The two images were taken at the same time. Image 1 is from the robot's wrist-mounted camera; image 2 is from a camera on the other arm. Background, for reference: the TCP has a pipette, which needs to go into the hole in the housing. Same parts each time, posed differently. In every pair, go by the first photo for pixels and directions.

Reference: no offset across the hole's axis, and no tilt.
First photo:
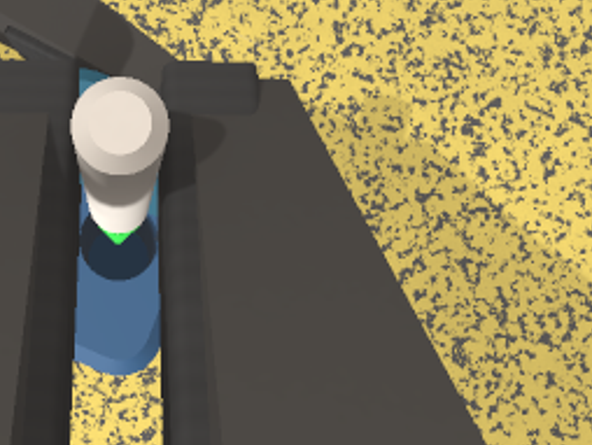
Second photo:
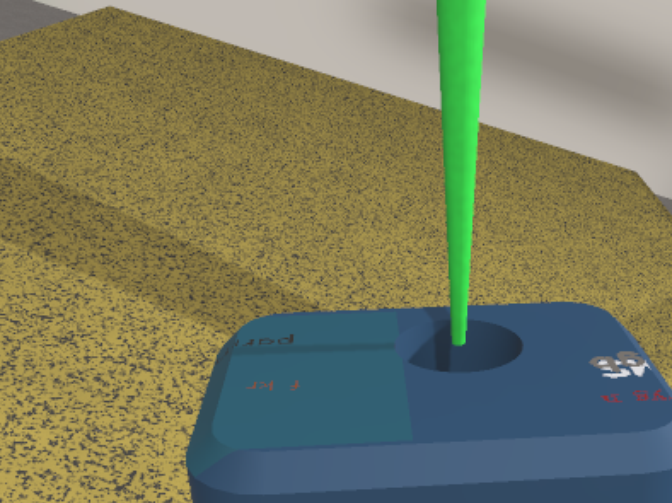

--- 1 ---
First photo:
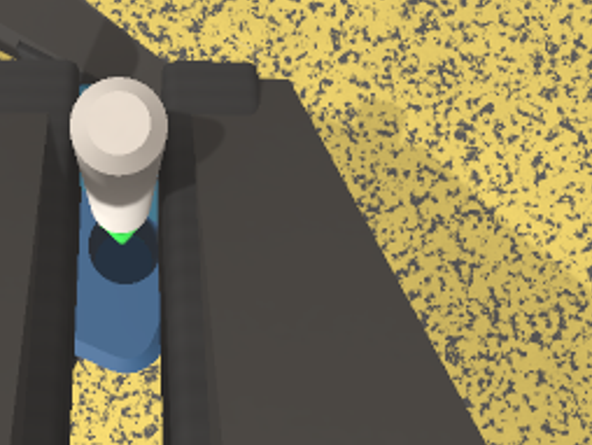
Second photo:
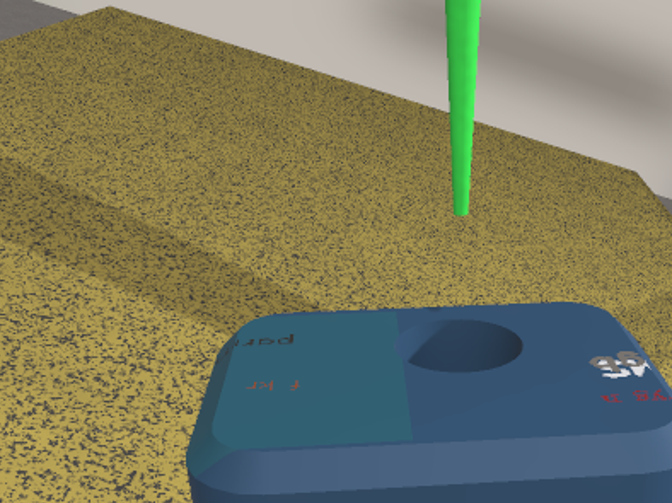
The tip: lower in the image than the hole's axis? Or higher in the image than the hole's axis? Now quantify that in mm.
Higher, 0.2 mm
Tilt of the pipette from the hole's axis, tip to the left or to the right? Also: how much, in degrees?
0°
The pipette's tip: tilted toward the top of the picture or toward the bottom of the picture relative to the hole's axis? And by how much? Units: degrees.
0°
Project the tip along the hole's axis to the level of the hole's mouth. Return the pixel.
[121, 244]

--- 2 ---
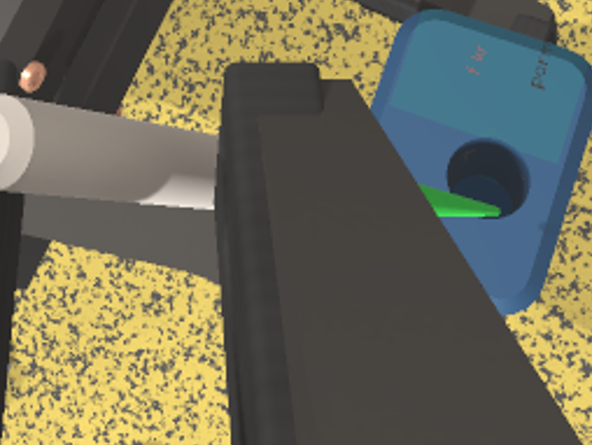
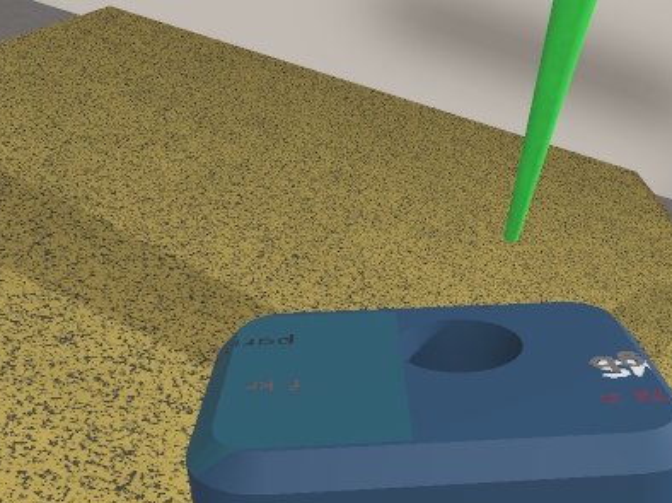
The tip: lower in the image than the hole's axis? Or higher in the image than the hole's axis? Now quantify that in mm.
Lower, 4.8 mm
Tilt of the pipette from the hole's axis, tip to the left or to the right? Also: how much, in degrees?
Right, 19°
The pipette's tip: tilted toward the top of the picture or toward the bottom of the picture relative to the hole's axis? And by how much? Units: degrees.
Up, 1°
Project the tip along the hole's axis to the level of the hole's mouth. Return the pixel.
[493, 215]

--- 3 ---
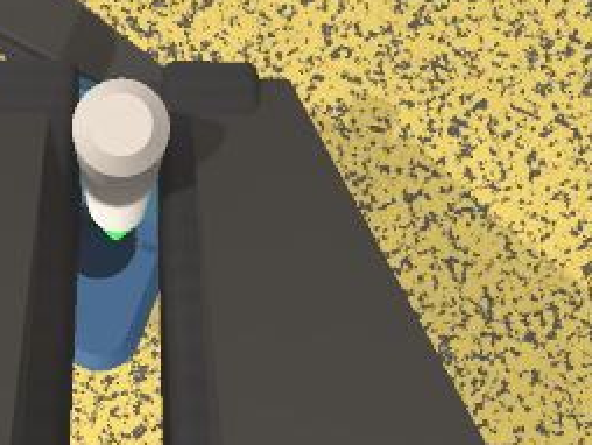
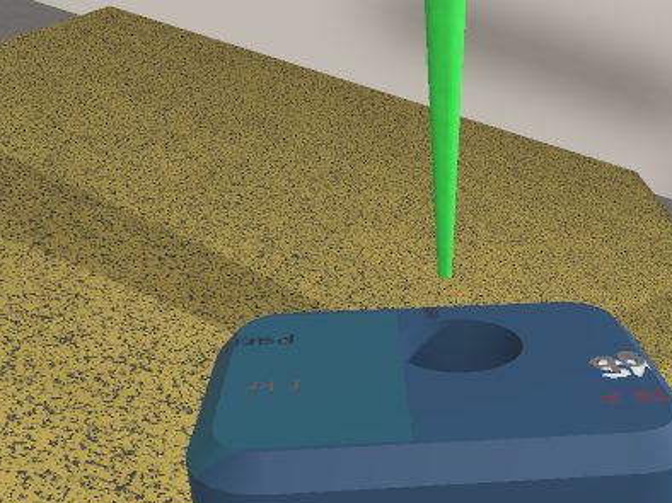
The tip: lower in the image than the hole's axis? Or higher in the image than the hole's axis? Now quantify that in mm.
0.0 mm
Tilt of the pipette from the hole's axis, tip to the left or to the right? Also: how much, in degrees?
0°
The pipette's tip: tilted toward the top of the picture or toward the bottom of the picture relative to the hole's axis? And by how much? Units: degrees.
0°
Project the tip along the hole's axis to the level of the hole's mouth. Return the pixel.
[116, 238]

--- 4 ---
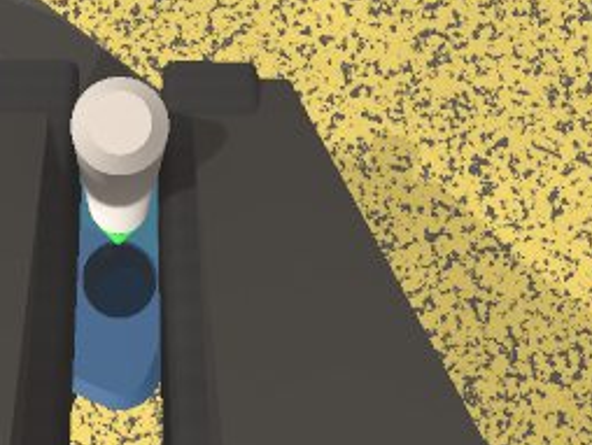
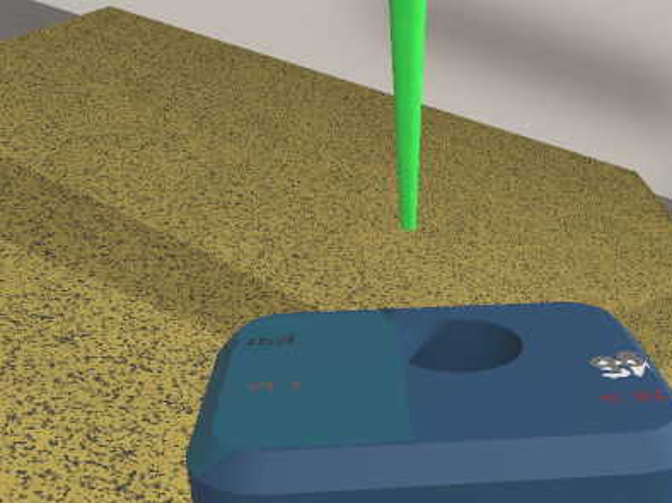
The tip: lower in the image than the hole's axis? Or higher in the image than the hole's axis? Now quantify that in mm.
Higher, 4.3 mm
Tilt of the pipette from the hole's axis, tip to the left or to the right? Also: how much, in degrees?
Left, 1°
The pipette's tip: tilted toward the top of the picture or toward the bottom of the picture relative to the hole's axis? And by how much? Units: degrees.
Up, 2°
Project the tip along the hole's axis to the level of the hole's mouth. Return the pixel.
[119, 247]

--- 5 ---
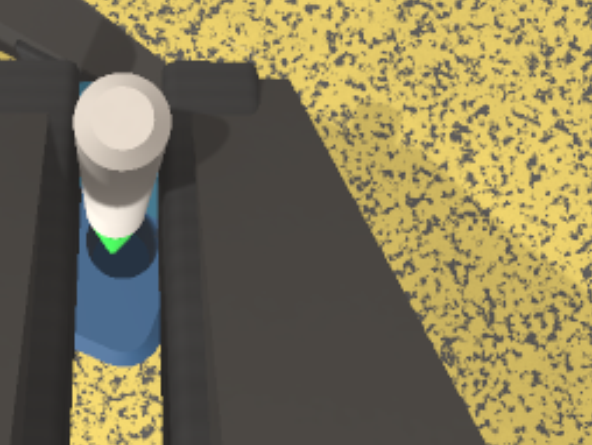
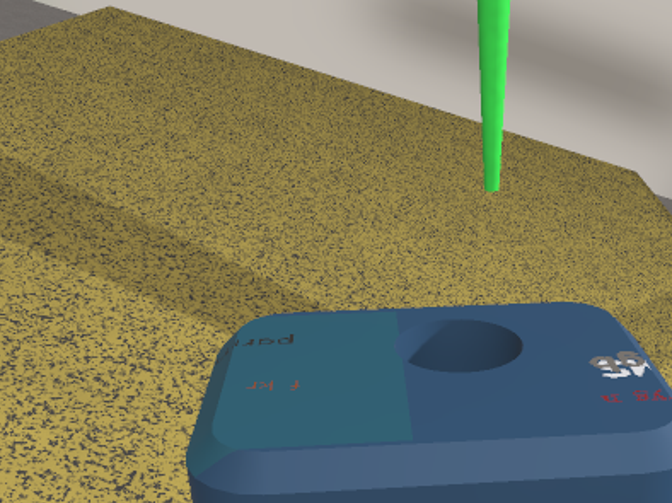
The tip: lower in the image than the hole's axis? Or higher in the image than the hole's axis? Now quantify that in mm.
Lower, 1.9 mm
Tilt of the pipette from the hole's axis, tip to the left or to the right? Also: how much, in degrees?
0°
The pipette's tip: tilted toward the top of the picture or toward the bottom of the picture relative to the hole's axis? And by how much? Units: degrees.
Down, 1°
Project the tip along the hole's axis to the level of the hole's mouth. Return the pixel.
[112, 254]
